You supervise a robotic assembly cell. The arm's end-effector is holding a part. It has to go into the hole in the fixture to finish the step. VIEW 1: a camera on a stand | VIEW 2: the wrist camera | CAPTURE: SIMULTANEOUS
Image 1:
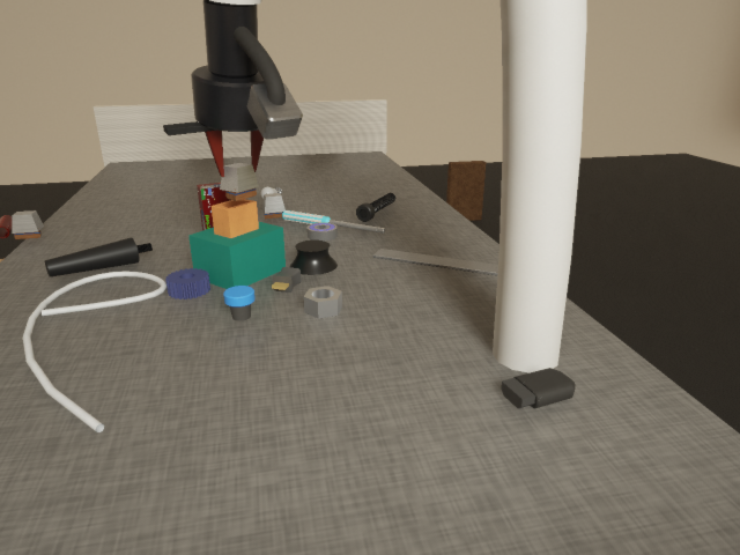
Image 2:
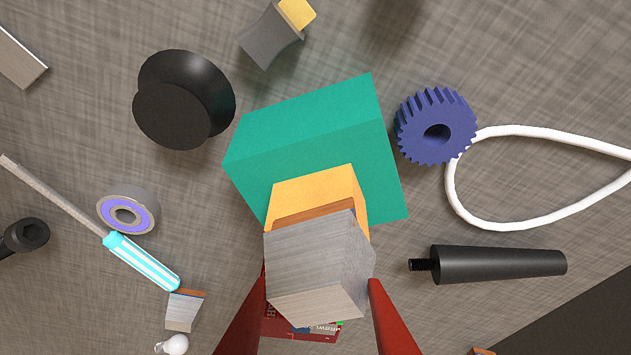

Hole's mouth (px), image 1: (234, 203)
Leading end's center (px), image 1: (240, 197)
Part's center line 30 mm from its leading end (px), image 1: (238, 167)
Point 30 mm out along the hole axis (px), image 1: (231, 174)
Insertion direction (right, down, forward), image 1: [0.00, 0.92, 0.39]
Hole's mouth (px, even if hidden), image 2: (318, 240)
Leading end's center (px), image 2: (322, 223)
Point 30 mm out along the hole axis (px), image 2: (315, 305)
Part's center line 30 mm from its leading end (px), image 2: (316, 301)
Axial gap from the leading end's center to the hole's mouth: 11.8 mm
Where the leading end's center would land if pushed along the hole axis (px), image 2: (322, 200)
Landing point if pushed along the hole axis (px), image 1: (241, 208)
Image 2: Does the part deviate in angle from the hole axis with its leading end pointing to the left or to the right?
Right
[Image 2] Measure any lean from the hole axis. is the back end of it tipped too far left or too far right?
left
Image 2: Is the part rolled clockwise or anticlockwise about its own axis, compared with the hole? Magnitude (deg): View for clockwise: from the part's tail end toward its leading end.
Anticlockwise, 6°
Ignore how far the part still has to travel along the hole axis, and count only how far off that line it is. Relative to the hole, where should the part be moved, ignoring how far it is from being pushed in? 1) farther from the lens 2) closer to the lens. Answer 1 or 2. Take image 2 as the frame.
1
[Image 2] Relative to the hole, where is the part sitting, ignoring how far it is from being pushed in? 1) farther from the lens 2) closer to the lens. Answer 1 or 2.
2
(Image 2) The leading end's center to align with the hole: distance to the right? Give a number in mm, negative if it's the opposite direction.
-1.3
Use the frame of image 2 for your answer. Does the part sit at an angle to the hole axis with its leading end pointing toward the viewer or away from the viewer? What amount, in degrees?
Toward, 1°
